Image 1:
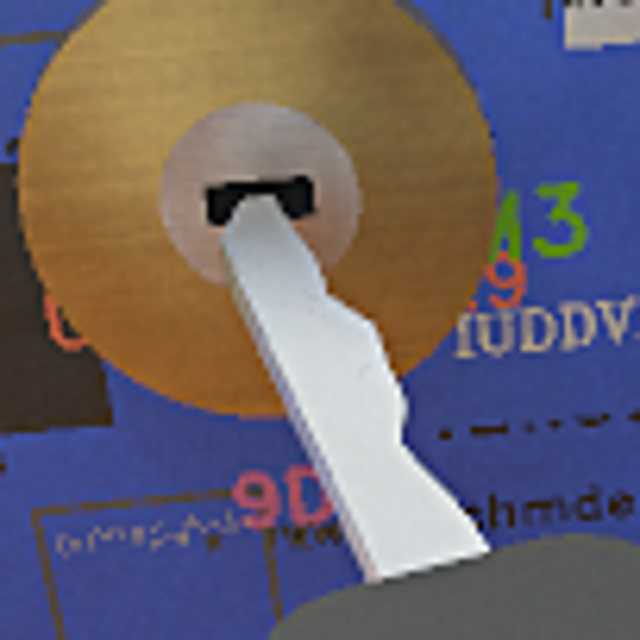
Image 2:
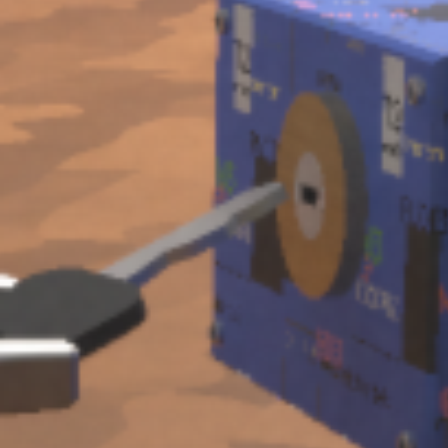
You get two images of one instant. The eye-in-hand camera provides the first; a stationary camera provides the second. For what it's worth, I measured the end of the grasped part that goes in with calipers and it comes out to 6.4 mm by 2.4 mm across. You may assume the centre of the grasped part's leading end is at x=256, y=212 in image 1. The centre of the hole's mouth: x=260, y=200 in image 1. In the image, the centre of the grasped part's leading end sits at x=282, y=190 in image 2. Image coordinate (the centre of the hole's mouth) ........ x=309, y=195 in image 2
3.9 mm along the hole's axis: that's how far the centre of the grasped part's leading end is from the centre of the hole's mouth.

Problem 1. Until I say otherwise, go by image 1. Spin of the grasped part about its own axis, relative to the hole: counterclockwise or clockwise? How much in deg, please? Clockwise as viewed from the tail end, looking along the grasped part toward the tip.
clockwise, 4 degrees
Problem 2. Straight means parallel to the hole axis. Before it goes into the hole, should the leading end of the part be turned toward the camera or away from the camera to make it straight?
away
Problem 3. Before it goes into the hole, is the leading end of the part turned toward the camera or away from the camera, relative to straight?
toward
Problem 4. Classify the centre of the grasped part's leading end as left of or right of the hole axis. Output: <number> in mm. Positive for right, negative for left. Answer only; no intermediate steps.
0
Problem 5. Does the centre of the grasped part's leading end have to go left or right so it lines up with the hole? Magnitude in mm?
0 mm
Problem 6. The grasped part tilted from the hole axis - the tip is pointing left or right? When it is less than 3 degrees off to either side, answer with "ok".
left
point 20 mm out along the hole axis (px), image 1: x=251, y=335
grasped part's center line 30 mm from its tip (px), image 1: x=433, y=572
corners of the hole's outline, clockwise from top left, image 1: x=202, y=185, x=311, y=174, x=316, y=216, x=209, y=226
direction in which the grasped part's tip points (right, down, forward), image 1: [-0.38, -0.77, 0.51]
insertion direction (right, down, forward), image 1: [-0.07, -0.58, 0.81]
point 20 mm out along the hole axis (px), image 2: x=170, y=200
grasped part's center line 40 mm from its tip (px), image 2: x=57, y=314
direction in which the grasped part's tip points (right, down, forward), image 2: [0.86, -0.44, 0.28]
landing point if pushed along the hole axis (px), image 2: x=309, y=189
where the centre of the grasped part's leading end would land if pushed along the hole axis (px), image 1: x=257, y=188
